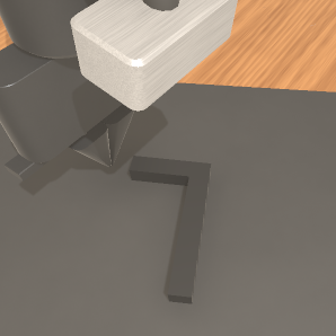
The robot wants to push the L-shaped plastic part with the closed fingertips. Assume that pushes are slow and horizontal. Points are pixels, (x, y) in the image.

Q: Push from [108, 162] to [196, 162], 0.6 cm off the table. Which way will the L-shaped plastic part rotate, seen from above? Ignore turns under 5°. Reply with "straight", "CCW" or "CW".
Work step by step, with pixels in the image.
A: In the image, it goes mostly right.
The center of mass is at [182, 209].
The push's line passes above the center of mass.
Pushing right, above the center of mass, turns it clockwise.
Answer: CW
